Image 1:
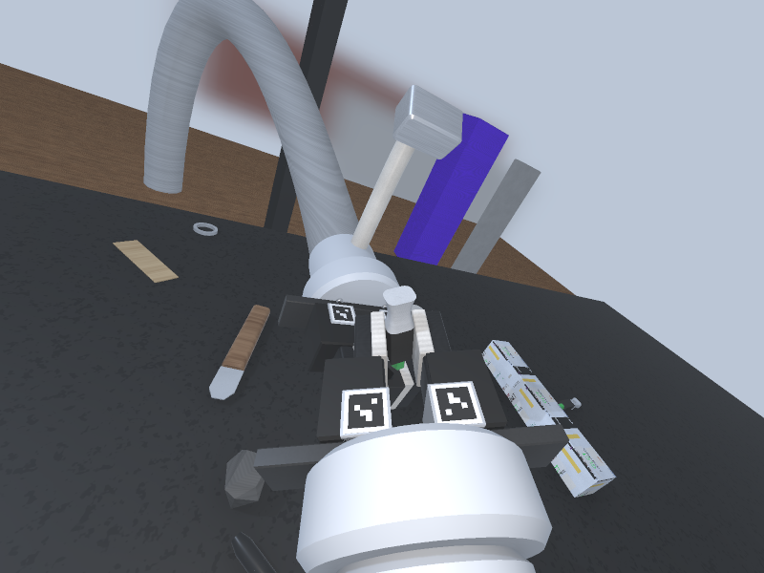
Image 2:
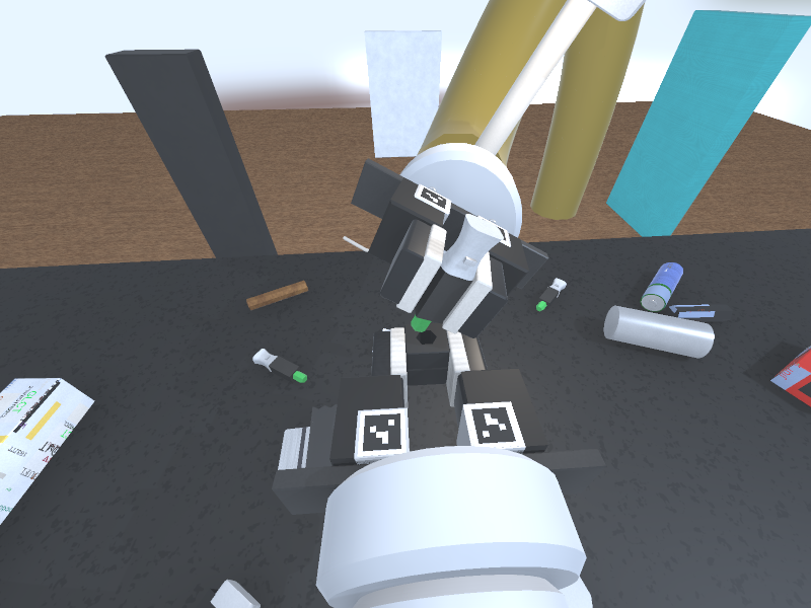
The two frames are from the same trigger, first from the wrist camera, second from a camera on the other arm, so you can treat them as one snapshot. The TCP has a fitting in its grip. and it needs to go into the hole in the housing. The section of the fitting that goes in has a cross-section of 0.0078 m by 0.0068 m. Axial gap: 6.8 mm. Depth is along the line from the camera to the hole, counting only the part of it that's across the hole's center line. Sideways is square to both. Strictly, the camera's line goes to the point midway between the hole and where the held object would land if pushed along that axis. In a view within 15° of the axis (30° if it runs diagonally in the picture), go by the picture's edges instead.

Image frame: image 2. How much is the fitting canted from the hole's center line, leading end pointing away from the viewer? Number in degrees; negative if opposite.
-1.2
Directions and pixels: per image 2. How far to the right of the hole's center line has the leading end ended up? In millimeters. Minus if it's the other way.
-3.9
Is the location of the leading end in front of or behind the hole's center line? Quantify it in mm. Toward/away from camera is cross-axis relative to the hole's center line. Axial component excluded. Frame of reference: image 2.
In front, 0.5 mm
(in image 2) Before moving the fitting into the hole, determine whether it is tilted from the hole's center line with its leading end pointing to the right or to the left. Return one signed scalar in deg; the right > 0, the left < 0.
-25.0
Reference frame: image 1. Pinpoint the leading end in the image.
(398,365)
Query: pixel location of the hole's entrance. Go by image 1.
(386,373)
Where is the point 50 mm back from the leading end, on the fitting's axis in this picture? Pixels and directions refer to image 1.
(399,296)
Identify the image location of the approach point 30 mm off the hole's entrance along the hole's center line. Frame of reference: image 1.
(411,336)
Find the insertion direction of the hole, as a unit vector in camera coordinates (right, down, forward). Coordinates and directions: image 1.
[-0.41, 0.76, 0.50]
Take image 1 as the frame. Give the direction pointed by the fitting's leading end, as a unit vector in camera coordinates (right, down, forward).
[0.00, 0.77, 0.64]
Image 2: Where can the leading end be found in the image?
(417,326)
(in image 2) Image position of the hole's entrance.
(426,337)
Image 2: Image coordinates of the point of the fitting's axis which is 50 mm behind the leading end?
(483,228)
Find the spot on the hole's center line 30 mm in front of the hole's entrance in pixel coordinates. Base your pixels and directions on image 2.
(428,282)
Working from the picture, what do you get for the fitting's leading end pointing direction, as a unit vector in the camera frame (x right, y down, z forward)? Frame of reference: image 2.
[-0.42, 0.68, 0.59]
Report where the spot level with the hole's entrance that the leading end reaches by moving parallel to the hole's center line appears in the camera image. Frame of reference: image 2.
(417,337)
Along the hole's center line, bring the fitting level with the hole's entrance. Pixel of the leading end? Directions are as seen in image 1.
(392,373)
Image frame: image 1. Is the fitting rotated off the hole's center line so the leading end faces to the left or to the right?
Right
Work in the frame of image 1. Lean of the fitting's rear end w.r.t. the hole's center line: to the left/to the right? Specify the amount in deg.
Left, 18.5°
